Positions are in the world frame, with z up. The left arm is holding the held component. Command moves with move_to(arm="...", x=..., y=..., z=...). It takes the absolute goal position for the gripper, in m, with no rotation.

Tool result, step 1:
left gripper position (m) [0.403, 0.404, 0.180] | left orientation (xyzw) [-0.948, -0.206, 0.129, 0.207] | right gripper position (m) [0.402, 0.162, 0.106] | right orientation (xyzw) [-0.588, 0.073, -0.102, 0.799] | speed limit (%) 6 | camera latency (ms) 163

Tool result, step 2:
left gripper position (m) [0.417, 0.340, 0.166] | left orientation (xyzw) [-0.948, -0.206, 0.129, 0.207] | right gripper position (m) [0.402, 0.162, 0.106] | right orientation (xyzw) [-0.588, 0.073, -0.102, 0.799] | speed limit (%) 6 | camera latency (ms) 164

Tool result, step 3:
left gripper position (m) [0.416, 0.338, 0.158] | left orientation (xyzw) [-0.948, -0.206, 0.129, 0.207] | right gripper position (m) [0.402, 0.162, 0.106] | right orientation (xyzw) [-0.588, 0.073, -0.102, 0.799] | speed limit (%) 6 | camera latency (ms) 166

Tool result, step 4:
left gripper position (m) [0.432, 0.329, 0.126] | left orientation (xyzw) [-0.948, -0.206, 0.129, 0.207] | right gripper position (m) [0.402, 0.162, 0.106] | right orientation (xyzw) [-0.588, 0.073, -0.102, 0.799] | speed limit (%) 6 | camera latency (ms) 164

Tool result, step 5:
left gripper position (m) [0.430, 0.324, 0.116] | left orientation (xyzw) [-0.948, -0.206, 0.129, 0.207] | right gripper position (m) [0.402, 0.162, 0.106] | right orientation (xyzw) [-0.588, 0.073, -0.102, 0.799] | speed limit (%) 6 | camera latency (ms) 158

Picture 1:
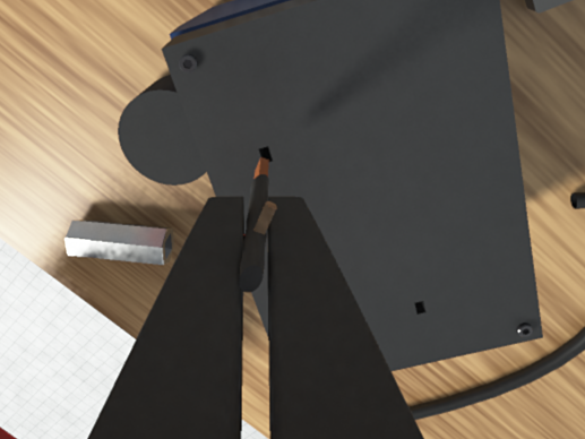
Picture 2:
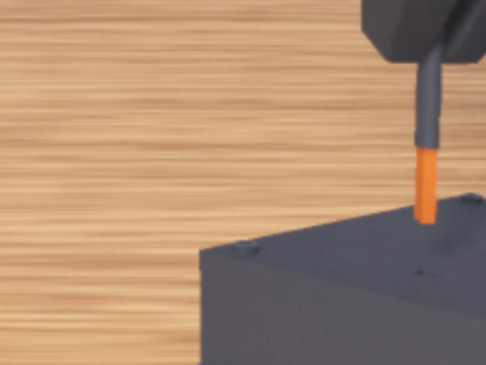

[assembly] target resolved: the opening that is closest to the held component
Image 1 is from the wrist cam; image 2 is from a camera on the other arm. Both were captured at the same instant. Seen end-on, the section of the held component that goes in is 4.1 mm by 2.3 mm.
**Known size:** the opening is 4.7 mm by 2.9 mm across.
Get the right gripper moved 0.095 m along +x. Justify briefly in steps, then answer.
Now at [0.402, 0.162, 0.106]
Move by [0.095, 0.000, 0.000]
x: 0.402 + 0.095 = 0.497
y: 0.162 + 0.000 = 0.162
z: 0.106 + 0.000 = 0.106
Answer: move_to(arm="right", x=0.497, y=0.162, z=0.106)
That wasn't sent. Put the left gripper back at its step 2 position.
move_to(arm="left", x=0.417, y=0.340, z=0.166)
